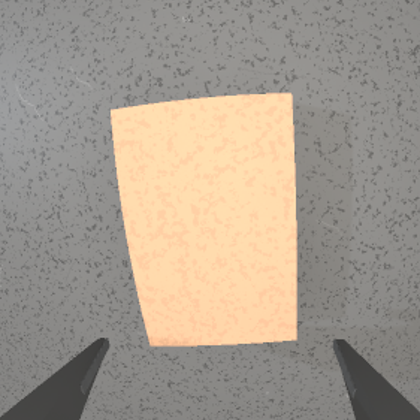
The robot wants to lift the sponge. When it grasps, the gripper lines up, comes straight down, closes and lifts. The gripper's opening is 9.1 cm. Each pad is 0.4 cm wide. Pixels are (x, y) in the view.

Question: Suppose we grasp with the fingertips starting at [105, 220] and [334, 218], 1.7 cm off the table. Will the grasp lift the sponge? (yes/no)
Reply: yes
